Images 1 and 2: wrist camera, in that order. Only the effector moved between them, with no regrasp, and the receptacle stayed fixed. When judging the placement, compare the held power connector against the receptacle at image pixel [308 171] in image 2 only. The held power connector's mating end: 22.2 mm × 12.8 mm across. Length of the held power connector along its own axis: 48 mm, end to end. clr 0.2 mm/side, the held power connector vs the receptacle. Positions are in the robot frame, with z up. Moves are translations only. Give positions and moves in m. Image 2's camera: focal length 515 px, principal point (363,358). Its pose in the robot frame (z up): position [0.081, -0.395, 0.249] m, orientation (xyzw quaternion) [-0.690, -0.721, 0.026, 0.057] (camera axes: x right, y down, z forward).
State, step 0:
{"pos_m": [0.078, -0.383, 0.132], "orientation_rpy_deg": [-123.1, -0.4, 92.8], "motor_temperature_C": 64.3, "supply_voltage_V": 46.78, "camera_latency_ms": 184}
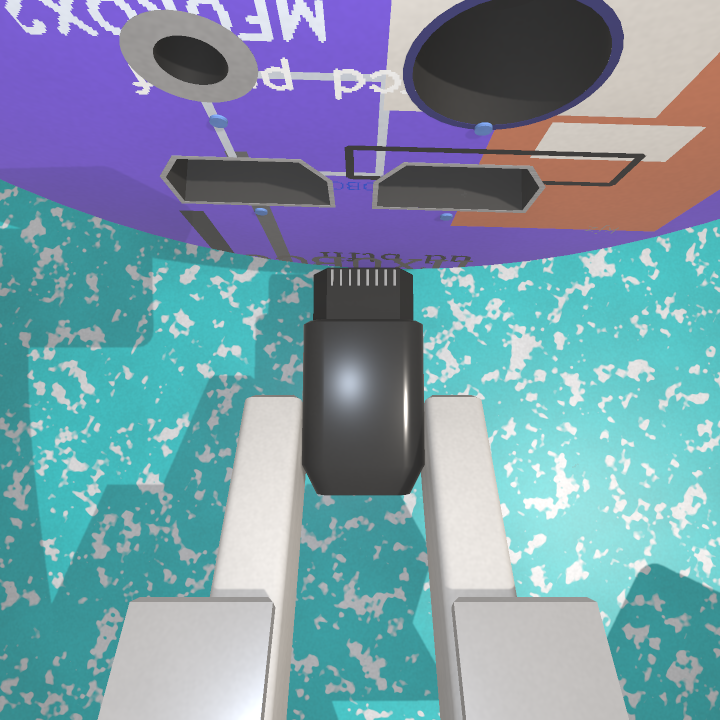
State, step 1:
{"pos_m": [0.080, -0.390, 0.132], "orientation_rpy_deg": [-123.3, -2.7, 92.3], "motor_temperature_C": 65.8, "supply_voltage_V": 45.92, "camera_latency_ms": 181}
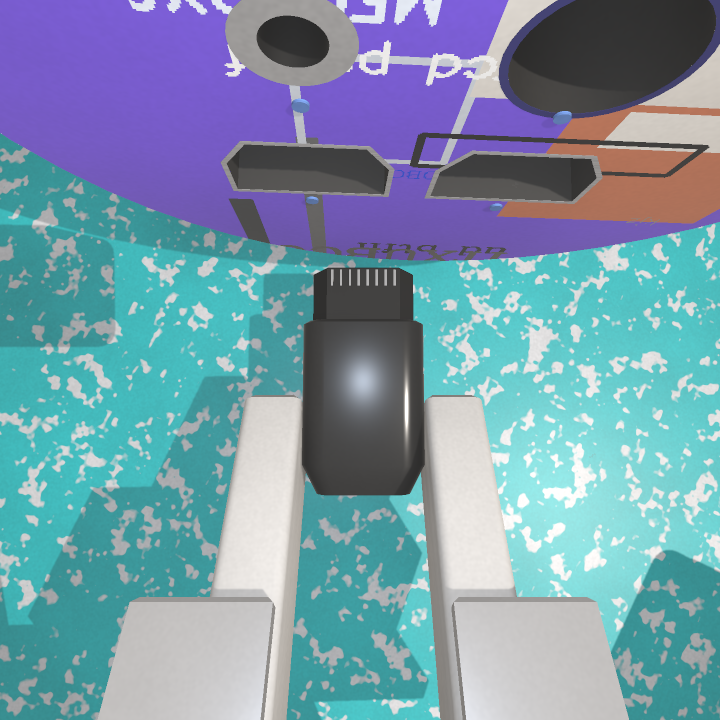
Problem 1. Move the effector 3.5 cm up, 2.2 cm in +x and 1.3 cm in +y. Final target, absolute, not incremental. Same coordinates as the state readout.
[0.102, -0.377, 0.167]
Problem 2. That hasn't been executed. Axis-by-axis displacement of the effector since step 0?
[0.002, -0.007, 0.000]
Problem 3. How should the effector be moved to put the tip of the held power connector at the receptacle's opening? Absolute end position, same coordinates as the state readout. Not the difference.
[0.078, -0.400, 0.175]
